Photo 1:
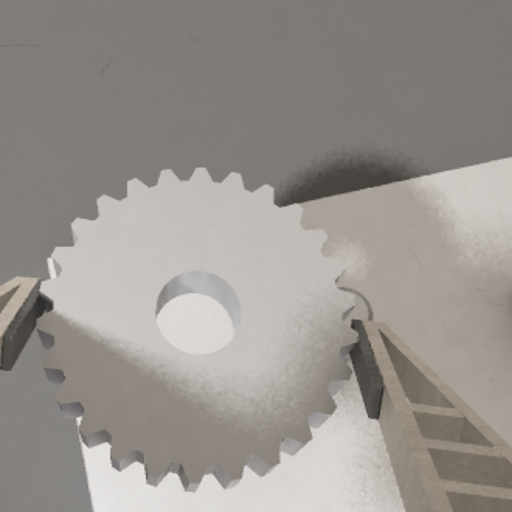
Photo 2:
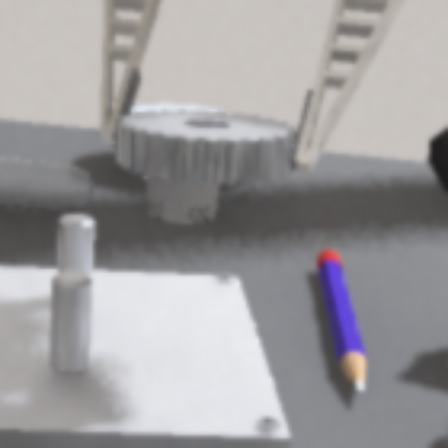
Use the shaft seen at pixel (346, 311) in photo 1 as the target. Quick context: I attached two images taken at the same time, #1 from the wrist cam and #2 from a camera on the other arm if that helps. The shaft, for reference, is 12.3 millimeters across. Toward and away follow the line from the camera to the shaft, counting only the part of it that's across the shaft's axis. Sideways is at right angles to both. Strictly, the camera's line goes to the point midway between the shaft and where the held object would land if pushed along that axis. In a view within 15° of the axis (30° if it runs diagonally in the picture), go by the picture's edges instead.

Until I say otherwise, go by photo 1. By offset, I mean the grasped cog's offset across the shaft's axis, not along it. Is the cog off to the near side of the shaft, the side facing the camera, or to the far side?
near
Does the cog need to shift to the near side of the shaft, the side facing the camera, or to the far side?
far
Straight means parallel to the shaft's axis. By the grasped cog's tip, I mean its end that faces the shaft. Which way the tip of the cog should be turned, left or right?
It should be turned to the right.
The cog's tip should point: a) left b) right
b
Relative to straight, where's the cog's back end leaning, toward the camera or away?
It's leaning toward the camera.
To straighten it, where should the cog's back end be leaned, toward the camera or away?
It should be leaned away from the camera.
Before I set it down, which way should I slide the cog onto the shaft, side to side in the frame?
Right
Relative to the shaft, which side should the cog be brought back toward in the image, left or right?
Right
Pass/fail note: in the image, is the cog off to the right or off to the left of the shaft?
Off to the left
